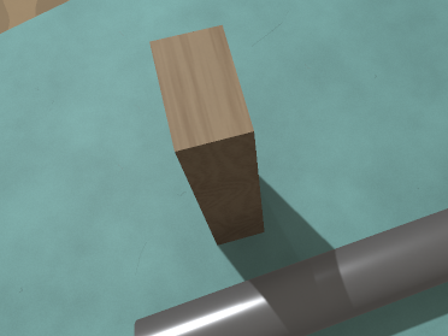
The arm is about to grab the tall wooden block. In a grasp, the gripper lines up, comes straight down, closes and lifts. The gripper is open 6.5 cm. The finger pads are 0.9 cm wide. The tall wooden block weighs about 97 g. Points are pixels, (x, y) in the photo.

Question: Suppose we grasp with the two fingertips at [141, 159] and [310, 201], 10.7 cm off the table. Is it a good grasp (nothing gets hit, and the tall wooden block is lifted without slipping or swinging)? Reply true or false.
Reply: false
